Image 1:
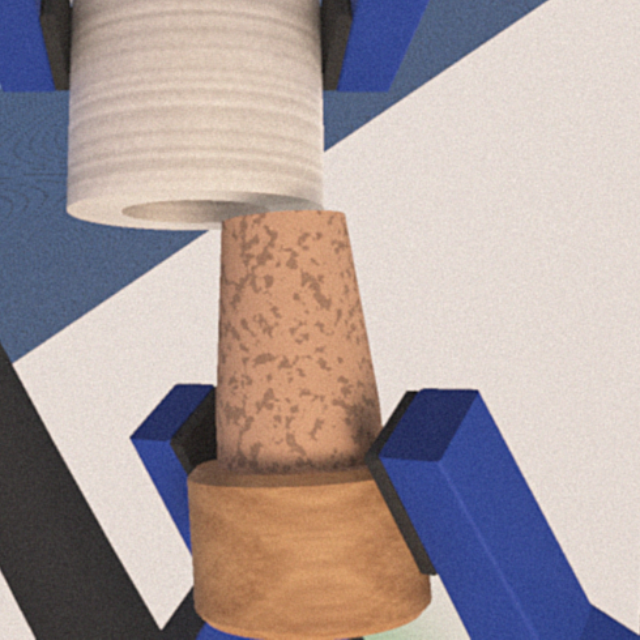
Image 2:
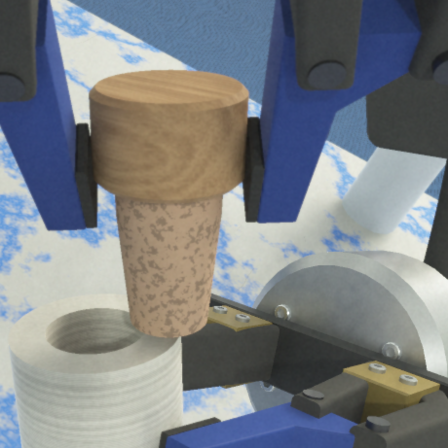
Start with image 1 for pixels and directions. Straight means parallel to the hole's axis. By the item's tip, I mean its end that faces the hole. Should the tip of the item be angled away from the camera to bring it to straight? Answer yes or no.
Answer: yes
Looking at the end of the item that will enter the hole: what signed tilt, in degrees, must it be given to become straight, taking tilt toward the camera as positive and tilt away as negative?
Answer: -2°
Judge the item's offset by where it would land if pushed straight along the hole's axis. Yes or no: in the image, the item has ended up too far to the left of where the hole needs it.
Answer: No
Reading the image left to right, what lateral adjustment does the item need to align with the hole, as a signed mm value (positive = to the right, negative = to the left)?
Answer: -10.1 mm
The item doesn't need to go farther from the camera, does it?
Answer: Yes, it does.
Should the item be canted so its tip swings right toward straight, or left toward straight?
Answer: Right
